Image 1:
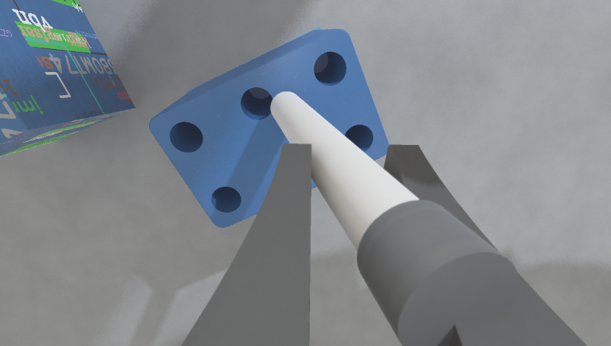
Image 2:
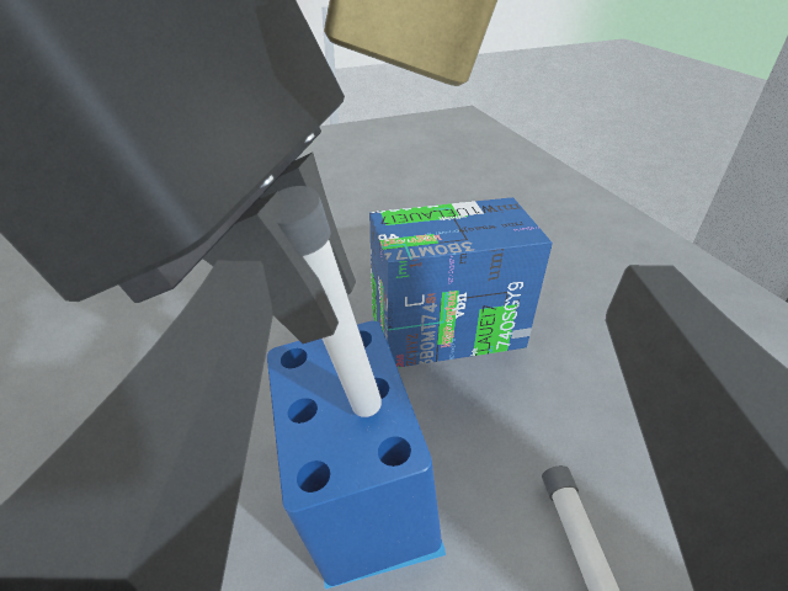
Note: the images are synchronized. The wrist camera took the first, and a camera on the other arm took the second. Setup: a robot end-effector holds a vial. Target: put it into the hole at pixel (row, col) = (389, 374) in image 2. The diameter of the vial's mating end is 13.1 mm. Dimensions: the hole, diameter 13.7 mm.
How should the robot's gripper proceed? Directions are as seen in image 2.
Tilt the vial's rear end 3° to the right and 7° away from the viewer, pivoting on its tip. Shift the vial 5 mm to the right and 11 mm away from the viewer. Then guide it straight in.
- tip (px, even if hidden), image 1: (286, 107)
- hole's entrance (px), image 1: (257, 103)
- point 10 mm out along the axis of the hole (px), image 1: (256, 108)
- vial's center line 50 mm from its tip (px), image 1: (318, 145)
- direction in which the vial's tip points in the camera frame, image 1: [-0.25, -0.38, 0.89]
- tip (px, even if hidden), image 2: (366, 404)
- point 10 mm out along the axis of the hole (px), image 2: (371, 375)
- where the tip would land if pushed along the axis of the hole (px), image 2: (368, 410)
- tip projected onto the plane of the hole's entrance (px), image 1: (285, 104)
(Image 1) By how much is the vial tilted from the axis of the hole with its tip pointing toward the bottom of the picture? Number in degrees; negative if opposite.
0
